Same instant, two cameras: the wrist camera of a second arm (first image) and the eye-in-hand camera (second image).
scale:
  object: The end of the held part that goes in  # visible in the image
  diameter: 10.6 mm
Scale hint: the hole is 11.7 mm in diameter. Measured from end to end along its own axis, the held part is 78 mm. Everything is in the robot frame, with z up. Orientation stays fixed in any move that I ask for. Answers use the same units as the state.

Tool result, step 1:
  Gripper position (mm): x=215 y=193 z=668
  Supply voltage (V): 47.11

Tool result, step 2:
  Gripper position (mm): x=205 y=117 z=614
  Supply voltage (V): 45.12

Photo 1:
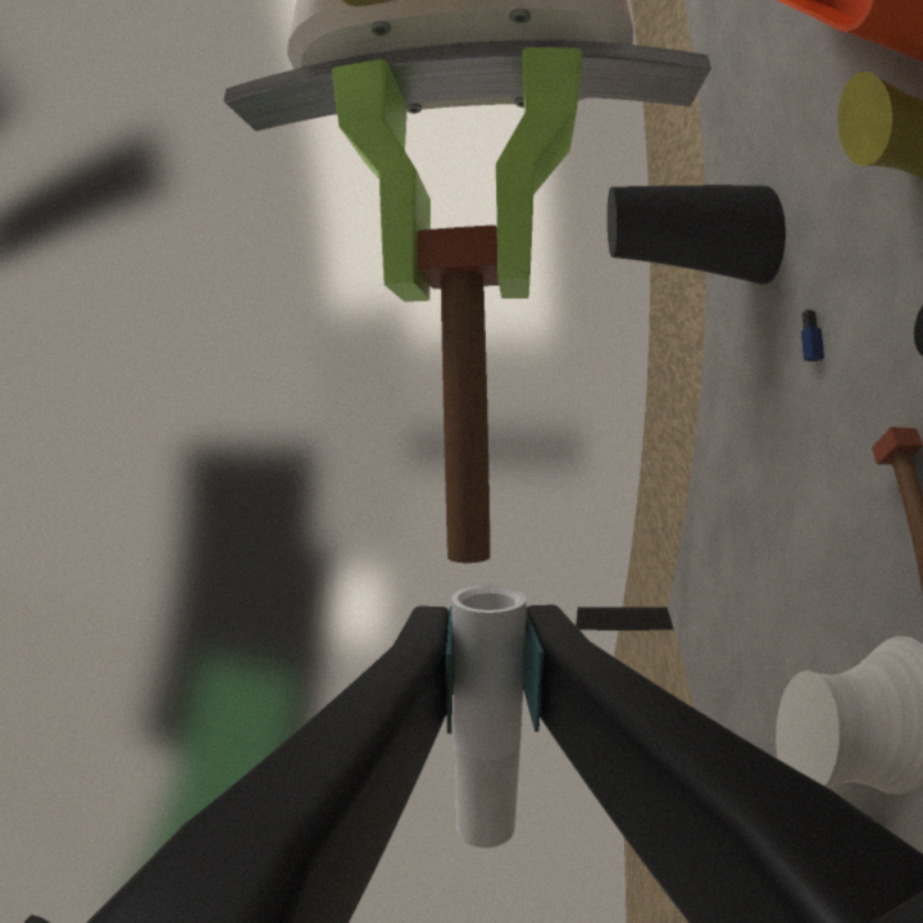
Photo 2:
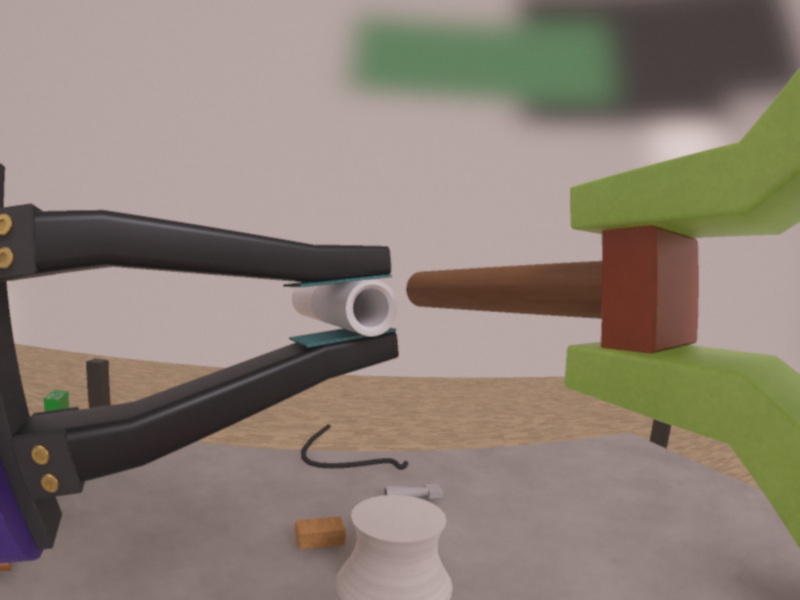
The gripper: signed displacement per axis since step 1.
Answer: x=-10 y=-76 z=-54

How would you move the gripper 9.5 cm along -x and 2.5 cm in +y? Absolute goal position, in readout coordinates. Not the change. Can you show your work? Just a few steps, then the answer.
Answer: Now at x=205 y=117 z=614
Move by x=-95 y=25 z=0
x: 205 - 95 = 110
y: 117 + 25 = 142
z: 614 + 0 = 614
Answer: x=110 y=142 z=614
